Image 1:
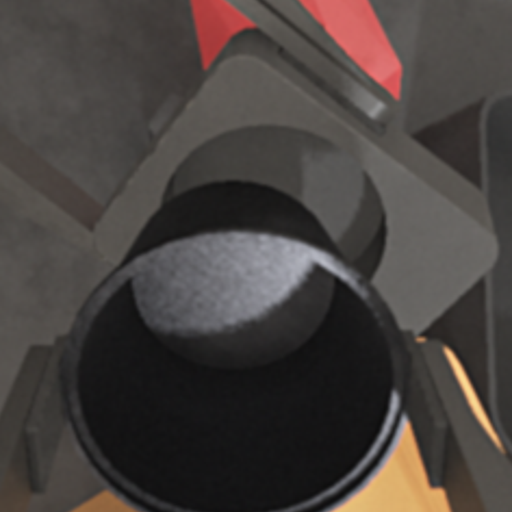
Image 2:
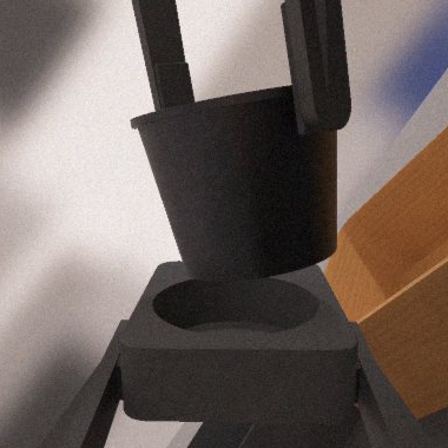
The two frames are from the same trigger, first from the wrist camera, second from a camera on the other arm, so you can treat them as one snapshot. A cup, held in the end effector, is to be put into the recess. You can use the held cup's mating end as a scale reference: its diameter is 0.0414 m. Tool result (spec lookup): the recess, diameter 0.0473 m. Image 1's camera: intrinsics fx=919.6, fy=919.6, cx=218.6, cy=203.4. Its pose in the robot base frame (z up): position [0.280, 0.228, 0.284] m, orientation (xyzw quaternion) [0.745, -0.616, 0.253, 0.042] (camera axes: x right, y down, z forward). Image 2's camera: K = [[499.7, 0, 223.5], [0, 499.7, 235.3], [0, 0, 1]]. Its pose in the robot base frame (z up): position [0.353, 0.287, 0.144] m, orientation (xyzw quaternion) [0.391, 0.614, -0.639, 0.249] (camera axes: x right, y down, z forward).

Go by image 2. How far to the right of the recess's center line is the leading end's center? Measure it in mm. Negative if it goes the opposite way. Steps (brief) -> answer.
Leading end at (260, 256), recess at (235, 300)
Gap along the axis ≈ 13.8 mm
Pushed straight in, it lands at (259, 304)
Its miss has a component of 23.8 px to the right
Scale that way ≈ 3.53 px/mm
Offset = 23.8 / 3.53 = 6.7 mm
Answer: 6.7
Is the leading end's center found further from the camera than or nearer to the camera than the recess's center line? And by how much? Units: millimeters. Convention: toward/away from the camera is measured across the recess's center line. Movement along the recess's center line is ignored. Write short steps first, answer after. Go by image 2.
Image 2: leading end at (260, 256), recess at (235, 300)
Image 1: leading end at (233, 279), recess at (271, 230)
Let g be the gap along the axis, d the offset away from image 2's camera, and s the offset to the right in image 2
s ≈ 6.7 mm
In image 2 it looks 11.9 mm out along the axis: 0.93 g + 0.36 d - 0.01 s = 11.9
In image 1 it looks -5.5 mm across the axis (right is positive): 0.88 d - 0.48 s = -5.5
Solving: g = 13.9 mm, d = -2.6 mm
Answer: 2.6 mm nearer
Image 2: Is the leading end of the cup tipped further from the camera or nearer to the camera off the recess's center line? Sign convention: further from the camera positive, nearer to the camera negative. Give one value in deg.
-2
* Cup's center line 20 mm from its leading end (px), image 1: (234, 328)
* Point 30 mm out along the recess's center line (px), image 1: (255, 311)
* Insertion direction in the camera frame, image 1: [0.14, -0.45, 0.88]
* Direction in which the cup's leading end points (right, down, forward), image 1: [0.01, -0.36, 0.93]
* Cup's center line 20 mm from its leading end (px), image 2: (248, 184)
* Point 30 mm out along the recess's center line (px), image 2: (235, 196)
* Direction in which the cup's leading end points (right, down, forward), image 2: [0.17, 0.97, 0.19]
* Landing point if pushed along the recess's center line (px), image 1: (241, 244)
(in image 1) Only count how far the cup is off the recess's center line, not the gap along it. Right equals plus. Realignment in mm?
5.4 mm
